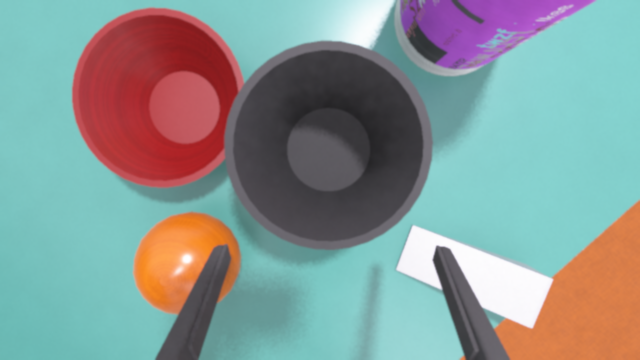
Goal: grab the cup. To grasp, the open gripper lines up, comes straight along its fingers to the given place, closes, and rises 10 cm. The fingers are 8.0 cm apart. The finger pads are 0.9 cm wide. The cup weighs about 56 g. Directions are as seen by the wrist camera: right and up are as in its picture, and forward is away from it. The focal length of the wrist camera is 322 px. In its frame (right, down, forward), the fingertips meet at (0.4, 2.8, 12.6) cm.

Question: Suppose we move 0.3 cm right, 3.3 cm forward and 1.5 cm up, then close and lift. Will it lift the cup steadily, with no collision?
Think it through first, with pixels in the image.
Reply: Open fingertips: (253, 207) and (415, 207)
Their height above the table: 4.0 cm
Way in: clear.
The fingers overlap it by 2.8 cm from their tips.
They meet a corner or a slope.
That's too steep for friction to hold.
Answer: No.
